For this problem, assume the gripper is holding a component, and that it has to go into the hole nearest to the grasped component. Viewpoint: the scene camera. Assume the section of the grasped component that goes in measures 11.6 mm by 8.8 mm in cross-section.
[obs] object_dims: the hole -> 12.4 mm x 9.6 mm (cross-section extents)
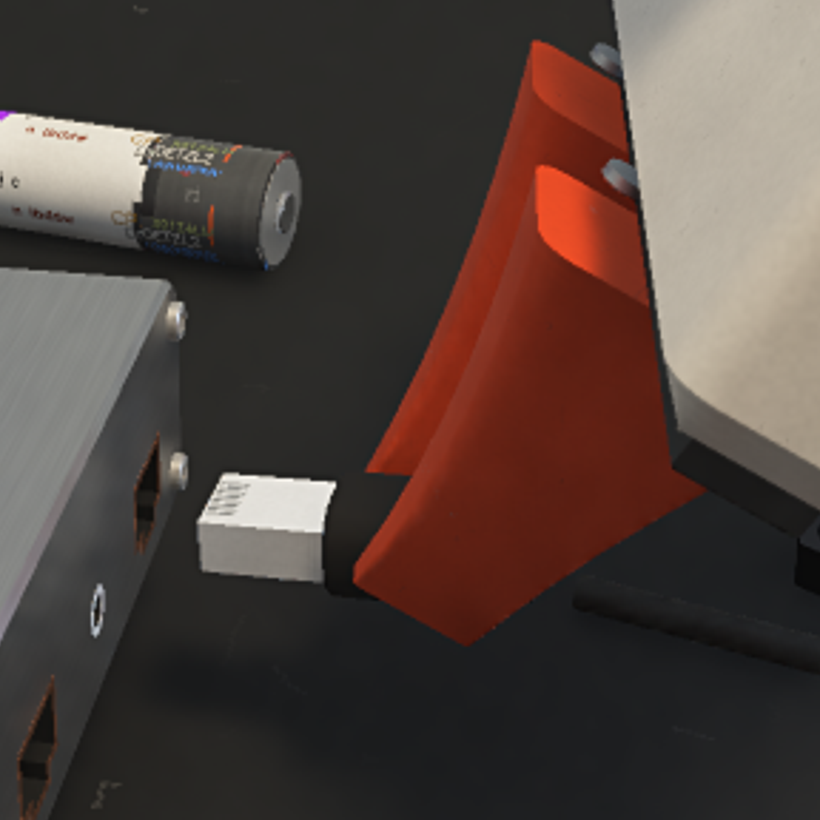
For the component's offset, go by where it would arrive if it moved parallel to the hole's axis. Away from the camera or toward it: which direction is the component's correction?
Away from the camera.
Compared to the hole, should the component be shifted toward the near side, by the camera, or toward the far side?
Toward the far side, 4.4 mm.
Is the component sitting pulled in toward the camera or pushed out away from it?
Pulled in toward the camera, 4.4 mm.
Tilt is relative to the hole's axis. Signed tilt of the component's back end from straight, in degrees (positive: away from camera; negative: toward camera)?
-5°
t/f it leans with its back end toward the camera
true
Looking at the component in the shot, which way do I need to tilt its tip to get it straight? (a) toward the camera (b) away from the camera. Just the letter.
a
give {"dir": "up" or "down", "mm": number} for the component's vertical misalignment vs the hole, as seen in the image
{"dir": "down", "mm": 2.7}
